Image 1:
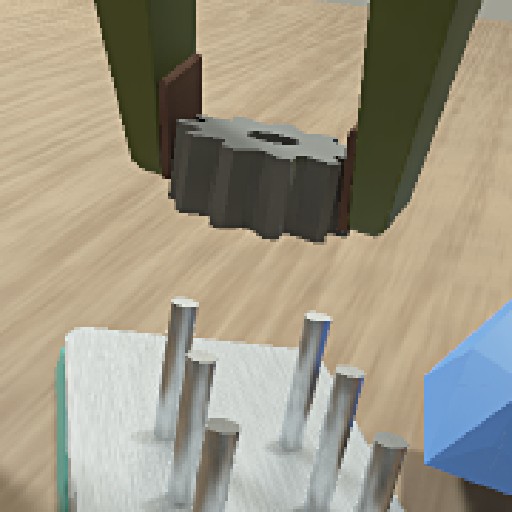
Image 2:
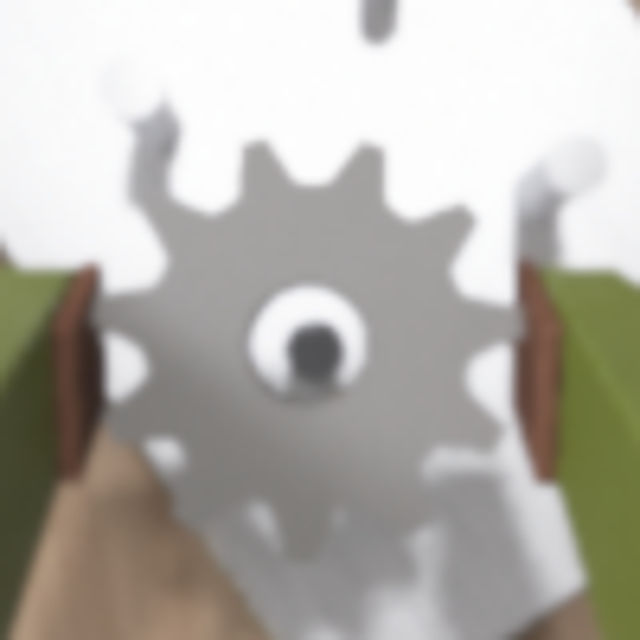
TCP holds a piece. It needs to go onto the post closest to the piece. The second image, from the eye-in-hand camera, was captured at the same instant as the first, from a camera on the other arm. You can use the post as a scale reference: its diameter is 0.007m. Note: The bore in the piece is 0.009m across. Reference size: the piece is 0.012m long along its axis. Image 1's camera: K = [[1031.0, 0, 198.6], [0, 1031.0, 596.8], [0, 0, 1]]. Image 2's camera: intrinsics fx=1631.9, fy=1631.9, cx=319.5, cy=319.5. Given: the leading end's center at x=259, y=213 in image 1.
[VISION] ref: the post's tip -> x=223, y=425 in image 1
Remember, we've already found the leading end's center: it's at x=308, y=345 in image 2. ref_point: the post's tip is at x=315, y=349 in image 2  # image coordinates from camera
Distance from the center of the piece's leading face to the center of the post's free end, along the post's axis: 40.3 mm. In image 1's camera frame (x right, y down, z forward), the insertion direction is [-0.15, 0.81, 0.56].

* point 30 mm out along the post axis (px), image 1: x=250, y=273
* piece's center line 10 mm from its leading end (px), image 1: x=270, y=152
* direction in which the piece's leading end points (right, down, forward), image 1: [-0.15, 0.82, 0.56]
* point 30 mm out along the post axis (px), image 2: x=315, y=352
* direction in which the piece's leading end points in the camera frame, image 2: [0.00, 0.02, 1.00]
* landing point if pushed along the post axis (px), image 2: x=309, y=344
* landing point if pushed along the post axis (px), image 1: x=221, y=423

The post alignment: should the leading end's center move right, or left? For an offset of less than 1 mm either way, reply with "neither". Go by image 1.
neither

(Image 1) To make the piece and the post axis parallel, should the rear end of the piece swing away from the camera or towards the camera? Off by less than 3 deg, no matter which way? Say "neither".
neither

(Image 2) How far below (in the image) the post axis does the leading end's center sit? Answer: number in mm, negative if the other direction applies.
-1
